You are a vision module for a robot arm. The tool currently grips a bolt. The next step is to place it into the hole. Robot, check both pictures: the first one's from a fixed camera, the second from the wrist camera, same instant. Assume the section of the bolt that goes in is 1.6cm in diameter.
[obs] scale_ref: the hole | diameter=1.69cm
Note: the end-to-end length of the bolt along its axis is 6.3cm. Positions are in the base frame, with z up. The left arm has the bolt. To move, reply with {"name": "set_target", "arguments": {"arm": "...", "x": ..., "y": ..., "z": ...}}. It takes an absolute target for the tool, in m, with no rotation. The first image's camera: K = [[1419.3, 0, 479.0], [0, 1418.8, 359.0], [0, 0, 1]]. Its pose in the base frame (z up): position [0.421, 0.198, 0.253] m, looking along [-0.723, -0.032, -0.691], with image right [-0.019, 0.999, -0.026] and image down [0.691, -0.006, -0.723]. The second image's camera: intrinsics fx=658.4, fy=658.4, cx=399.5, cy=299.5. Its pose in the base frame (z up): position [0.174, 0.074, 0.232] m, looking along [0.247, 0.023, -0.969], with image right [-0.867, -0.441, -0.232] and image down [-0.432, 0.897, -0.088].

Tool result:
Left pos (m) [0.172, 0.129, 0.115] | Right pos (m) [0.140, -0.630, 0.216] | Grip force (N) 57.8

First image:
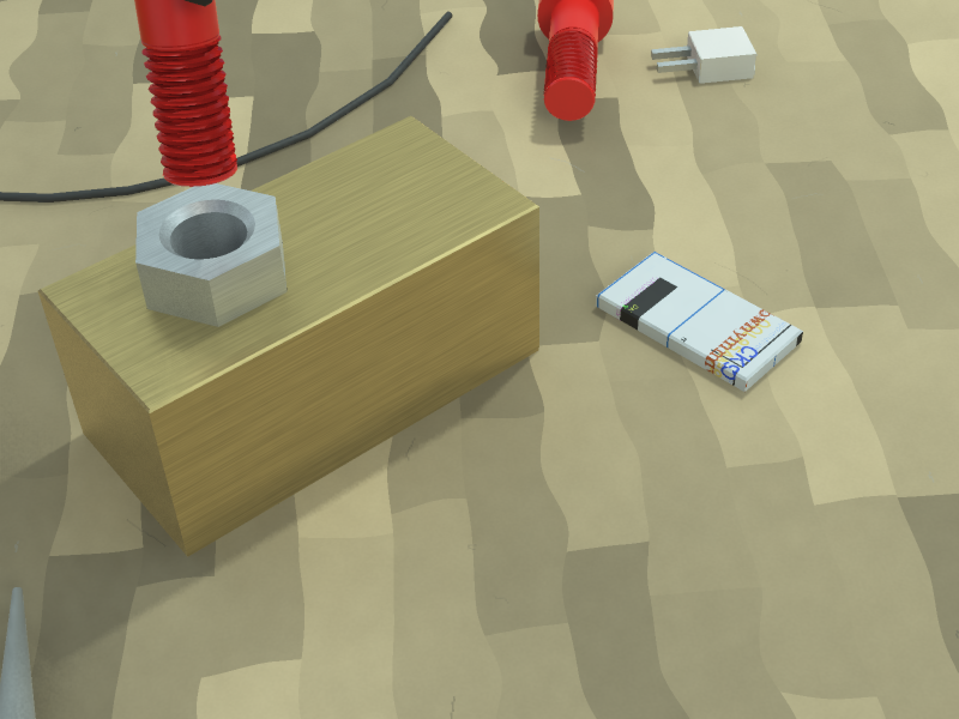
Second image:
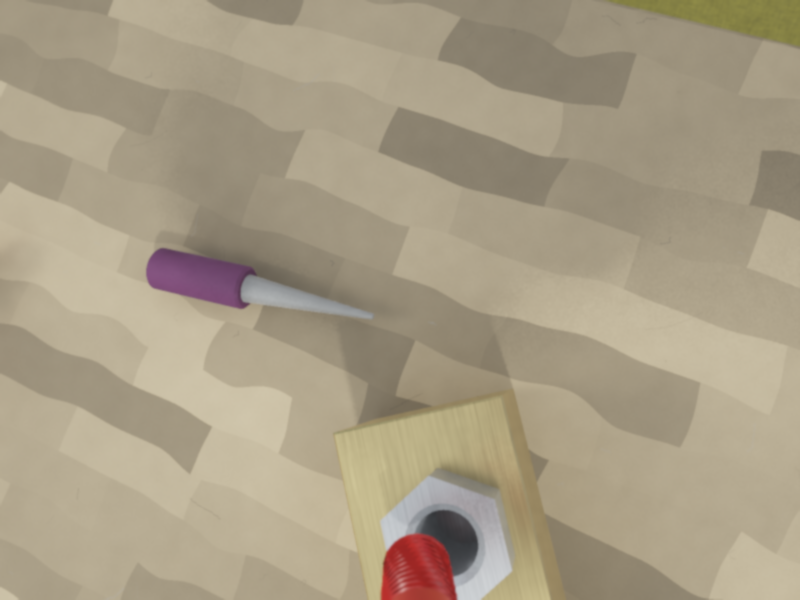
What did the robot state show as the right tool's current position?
[0.140, -0.630, 0.216]

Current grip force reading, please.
57.8 N

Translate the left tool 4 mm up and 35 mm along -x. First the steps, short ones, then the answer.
Now at [0.172, 0.129, 0.115]
Move by [-0.035, 0.000, 0.004]
x: 0.172 - 0.035 = 0.137
y: 0.129 + 0.000 = 0.129
z: 0.115 + 0.004 = 0.119
Answer: {"name": "set_target", "arguments": {"arm": "left", "x": 0.137, "y": 0.129, "z": 0.119}}
